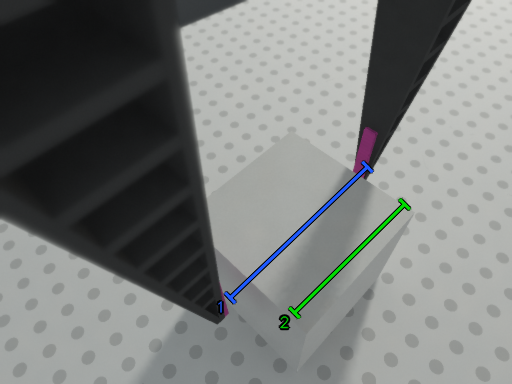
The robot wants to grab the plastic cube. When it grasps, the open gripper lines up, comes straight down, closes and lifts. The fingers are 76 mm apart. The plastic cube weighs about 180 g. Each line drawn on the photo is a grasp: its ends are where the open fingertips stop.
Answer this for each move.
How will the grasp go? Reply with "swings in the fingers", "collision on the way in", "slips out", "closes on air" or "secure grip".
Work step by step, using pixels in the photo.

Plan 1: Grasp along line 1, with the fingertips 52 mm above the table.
Open fingertips: [230, 297] and [367, 166]
Way in: clear.
The fingers overlap it by 6 mm from their tips.
Width at the pads: 58 mm
Once gripped, the pads press on it head-on.
Weight: about 180 g
Center of mass: [294, 251], 3 mm horizontally from the middle of where it's gripped
The pads can hold that.
Answer: secure grip
